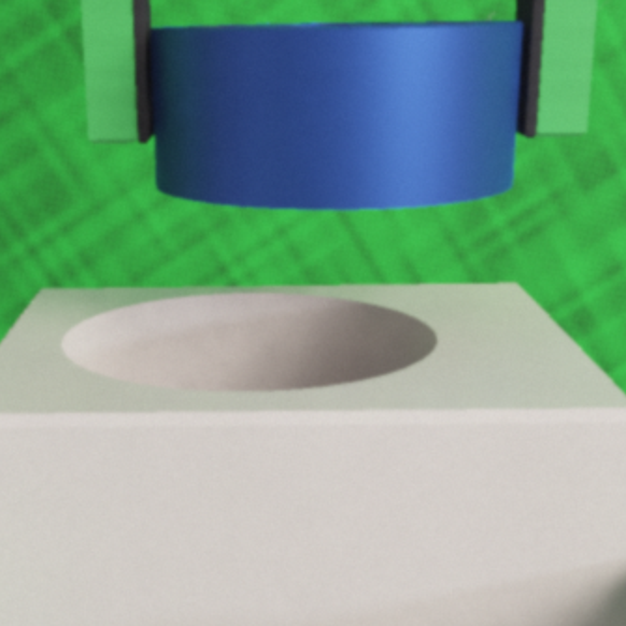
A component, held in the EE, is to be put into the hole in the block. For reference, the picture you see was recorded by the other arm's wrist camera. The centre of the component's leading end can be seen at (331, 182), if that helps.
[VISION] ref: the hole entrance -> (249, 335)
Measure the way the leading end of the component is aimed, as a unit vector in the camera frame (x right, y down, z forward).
[0.02, 0.95, 0.32]
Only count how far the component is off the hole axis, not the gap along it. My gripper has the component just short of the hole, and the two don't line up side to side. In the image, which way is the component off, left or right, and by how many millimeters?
Right, 10 mm
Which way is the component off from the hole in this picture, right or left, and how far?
Right, 10 mm
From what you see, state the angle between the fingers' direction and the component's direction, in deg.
0
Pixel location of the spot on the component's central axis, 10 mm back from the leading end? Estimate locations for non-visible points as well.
(332, 102)
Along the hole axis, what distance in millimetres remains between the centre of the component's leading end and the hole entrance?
17 mm
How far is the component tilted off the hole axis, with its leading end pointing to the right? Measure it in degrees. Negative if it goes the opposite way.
0
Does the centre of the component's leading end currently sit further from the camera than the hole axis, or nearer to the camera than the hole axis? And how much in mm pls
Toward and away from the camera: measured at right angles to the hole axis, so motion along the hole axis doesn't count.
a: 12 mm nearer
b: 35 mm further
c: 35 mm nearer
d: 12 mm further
d
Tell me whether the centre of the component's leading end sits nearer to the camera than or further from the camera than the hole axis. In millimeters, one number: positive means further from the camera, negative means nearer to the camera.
12
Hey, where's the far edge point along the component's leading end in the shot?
(326, 160)
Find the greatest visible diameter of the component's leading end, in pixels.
356
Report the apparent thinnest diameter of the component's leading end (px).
49
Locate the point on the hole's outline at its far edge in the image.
(254, 293)
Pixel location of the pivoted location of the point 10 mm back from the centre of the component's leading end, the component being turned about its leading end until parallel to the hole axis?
(332, 102)
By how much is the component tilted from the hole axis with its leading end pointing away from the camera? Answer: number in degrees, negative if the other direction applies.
0
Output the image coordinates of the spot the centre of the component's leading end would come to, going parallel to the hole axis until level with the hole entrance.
(330, 311)
